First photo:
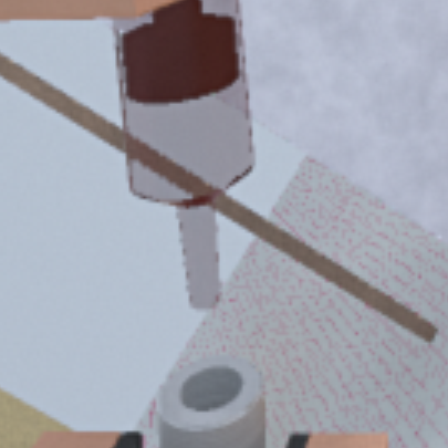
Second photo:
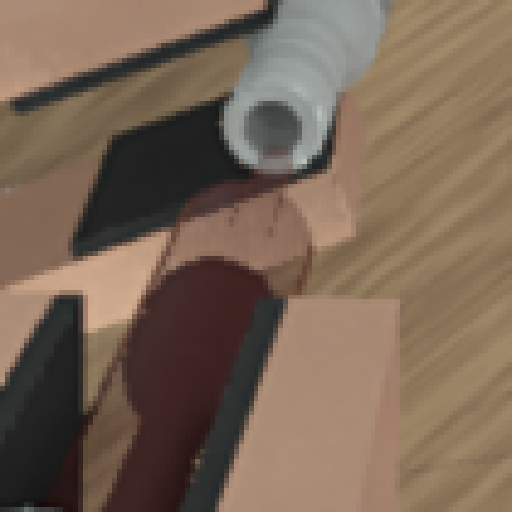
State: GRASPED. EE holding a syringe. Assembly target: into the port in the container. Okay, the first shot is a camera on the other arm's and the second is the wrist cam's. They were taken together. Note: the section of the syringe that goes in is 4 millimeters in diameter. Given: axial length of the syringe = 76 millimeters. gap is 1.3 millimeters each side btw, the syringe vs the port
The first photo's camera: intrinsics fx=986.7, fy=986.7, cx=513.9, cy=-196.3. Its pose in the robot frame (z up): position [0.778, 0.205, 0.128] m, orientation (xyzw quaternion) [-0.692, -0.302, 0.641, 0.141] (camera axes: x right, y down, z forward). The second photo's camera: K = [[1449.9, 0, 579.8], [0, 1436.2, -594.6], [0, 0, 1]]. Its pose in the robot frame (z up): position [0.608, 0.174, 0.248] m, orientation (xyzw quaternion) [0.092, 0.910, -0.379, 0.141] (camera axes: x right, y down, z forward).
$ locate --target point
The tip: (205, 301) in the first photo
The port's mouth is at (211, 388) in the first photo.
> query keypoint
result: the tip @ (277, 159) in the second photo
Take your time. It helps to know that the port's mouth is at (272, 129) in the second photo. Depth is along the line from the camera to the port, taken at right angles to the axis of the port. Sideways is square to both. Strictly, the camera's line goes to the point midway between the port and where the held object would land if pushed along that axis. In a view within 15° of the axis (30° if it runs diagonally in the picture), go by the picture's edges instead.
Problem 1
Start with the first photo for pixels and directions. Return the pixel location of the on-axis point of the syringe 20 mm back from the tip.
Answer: (188, 125)
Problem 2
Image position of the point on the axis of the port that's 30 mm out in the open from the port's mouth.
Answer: (203, 126)
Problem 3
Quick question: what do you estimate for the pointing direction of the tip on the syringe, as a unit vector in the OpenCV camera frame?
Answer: [0.07, 0.99, 0.07]
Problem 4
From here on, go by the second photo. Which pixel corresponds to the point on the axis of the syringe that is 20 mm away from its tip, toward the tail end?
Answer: (227, 287)
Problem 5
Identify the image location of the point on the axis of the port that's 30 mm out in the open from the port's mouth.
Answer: (182, 350)
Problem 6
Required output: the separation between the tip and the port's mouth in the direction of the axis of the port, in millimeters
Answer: 7.9
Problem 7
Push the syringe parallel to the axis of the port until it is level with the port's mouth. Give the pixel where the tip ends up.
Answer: (296, 110)
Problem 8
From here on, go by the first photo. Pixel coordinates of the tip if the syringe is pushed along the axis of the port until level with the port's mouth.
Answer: (207, 367)
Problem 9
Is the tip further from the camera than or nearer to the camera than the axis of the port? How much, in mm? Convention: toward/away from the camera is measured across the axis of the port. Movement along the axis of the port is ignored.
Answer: 3.5 mm further
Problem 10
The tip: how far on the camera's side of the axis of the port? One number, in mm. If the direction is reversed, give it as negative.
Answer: -3.5
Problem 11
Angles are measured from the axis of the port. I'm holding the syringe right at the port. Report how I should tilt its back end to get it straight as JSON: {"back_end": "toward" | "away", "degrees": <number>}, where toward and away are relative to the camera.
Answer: {"back_end": "toward", "degrees": 5}
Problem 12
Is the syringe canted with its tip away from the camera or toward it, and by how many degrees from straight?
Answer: Tip toward the camera, 5°
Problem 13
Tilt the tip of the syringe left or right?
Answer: Left
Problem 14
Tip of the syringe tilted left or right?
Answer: Right
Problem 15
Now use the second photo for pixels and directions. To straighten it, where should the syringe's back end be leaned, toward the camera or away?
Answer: It should be leaned away from the camera.
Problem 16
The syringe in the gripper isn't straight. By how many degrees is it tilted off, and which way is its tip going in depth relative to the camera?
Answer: 6°, tip away from the camera
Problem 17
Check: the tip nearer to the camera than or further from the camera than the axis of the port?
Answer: Nearer
